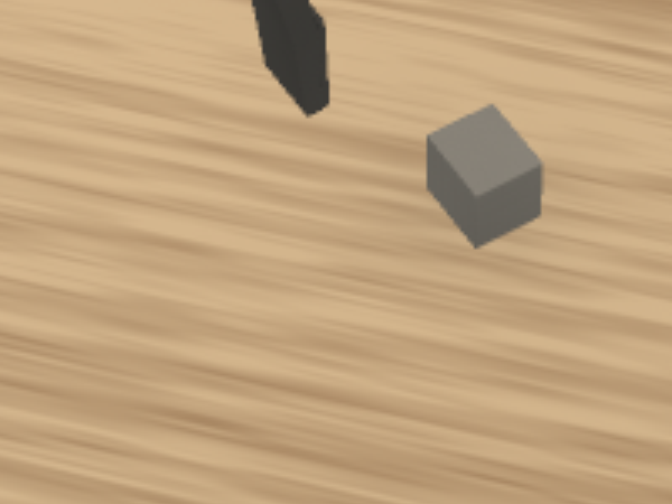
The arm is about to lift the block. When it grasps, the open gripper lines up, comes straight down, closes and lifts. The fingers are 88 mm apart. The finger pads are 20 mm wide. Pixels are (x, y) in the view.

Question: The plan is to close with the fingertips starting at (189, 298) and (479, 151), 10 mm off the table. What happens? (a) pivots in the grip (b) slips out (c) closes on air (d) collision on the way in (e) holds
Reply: d
